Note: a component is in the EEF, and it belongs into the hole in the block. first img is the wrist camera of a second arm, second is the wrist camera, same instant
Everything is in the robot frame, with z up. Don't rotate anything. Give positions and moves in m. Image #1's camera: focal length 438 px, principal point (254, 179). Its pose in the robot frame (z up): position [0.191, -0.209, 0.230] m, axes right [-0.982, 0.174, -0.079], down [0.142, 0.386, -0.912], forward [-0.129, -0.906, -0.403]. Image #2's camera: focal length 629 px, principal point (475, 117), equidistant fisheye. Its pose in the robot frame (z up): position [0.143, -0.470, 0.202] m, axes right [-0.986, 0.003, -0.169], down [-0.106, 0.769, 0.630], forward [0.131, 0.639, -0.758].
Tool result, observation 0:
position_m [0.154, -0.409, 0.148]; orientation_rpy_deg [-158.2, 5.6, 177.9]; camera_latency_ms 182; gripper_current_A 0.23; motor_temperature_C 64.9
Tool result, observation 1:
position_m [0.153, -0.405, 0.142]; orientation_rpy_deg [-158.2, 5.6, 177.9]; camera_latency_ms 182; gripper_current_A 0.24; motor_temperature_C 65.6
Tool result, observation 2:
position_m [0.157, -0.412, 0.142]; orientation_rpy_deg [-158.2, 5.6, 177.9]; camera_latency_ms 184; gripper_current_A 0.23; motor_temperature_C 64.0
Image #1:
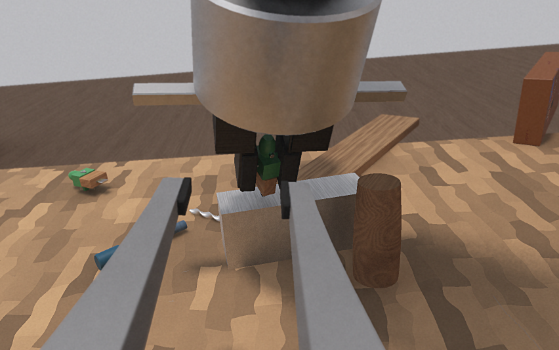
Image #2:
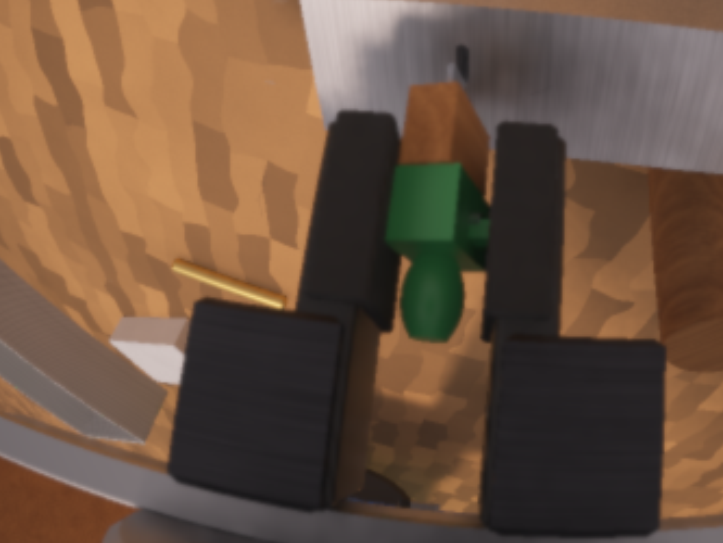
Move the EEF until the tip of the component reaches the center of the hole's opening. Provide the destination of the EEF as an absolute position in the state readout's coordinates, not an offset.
[0.156, -0.413, 0.141]

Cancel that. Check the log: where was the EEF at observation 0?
[0.154, -0.409, 0.148]
